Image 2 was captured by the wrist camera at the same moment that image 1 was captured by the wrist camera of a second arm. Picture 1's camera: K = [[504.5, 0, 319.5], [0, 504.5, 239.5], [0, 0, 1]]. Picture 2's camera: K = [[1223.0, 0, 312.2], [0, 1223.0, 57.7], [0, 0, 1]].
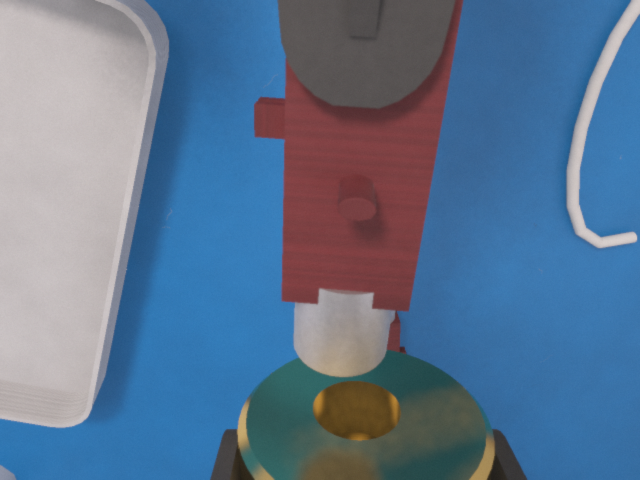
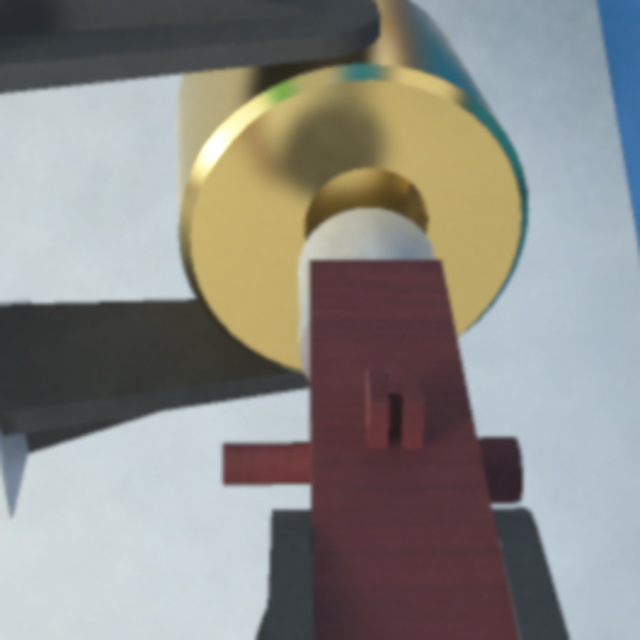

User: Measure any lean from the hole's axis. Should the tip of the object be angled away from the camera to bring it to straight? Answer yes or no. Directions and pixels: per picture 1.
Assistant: no

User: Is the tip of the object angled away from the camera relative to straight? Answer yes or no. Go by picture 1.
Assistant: yes

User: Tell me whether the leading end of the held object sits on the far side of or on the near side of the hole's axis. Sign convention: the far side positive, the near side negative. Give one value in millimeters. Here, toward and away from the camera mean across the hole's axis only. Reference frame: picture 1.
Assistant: -2.5

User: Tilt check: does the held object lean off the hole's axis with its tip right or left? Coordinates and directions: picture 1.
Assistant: left
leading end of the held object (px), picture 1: (339, 346)
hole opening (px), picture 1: (356, 408)
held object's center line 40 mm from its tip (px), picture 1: (359, 128)
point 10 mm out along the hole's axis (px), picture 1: (358, 365)
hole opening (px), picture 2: (366, 225)
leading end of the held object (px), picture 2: (366, 263)
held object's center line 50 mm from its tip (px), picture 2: (397, 595)
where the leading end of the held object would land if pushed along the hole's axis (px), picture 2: (348, 202)
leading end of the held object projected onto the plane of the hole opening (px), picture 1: (338, 416)
